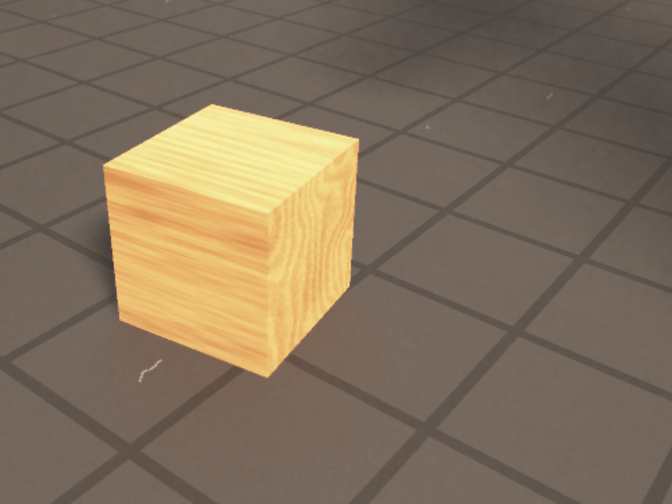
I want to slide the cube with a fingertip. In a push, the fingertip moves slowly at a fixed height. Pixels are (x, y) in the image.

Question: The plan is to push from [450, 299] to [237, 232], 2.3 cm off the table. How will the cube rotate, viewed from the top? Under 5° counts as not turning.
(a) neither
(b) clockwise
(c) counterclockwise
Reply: a
